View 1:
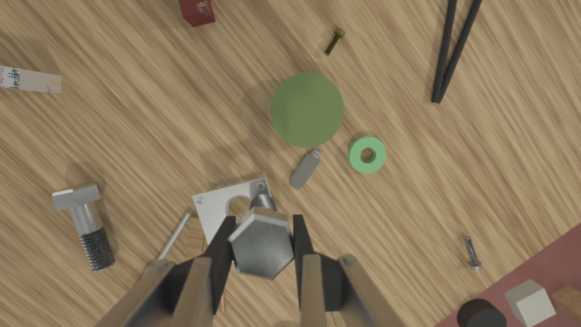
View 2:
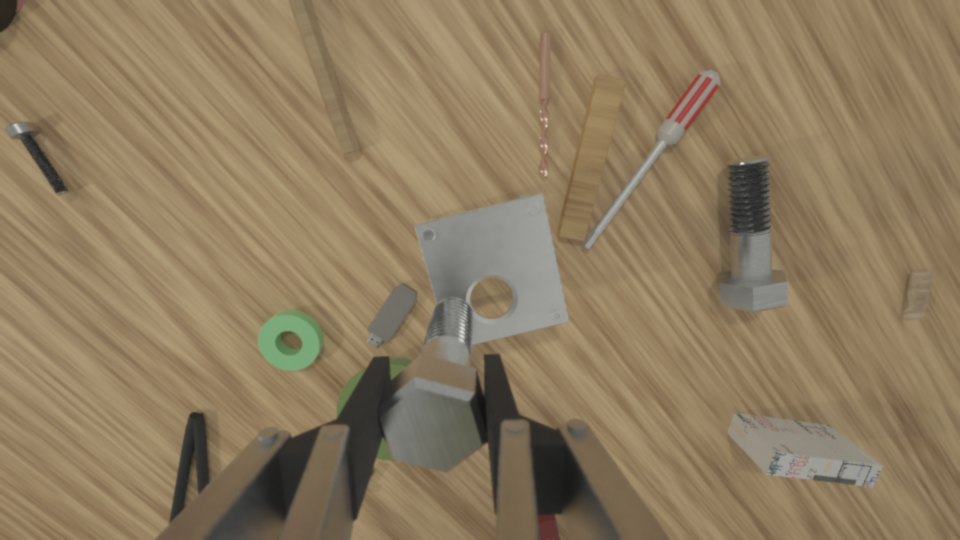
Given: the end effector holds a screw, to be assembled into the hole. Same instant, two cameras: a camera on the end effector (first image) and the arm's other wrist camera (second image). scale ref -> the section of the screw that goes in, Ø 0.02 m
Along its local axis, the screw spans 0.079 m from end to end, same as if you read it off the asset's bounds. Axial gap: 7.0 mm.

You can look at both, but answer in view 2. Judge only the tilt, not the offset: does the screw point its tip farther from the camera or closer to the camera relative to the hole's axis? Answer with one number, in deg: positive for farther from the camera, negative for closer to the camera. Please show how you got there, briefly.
If it were straight, the screw would be seen about 21° from end-on
It's seen about 26° from end-on
Its back end leans 26 - 21 = 5° farther from the camera, so its tip points closer to the camera
Answer: -5

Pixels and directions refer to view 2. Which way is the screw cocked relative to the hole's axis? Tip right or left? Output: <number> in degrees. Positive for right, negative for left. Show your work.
Tip at x=453, y=315
50 mm back along its center line: x=441, y=376
If it were straight, that would be at x=450, y=366
The difference has a component of 9.9 px left
At about 2.8 px/mm, that's 9.9 / 2.8 = 3.5 mm
Its back end leans asin(3.5 / 50) = 4° that way, so its tip points right
Answer: 4

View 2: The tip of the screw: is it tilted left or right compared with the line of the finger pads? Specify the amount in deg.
4° right

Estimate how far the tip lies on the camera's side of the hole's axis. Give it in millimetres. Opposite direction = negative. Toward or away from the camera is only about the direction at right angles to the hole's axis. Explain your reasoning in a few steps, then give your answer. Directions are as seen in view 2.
View 2: tip at x=453, y=315, hole at x=492, y=300
View 1: tip at x=262, y=206, hole at x=240, y=209
Let g be the gap along the axis, d the offset away from view 2's camera, and s the offset to the right in view 2
s ≈ -18.6 mm
In view 2 it looks 3.8 mm out along the axis: 0.33 g + 0.94 d + 0.13 s = 3.8
In view 1 it looks -8.5 mm out along the axis: 0.37 g - 0.83 d + 0.41 s = -8.5
Solving: g = 7.0 mm, d = 4.2 mm
Answer: -4.2
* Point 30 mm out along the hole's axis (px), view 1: x=234, y=225
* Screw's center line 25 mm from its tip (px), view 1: x=262, y=215
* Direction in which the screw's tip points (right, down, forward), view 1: [-0.10, -0.11, 0.99]
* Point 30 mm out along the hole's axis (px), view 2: x=496, y=323
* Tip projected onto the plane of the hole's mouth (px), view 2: x=453, y=310
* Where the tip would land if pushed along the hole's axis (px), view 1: x=263, y=203
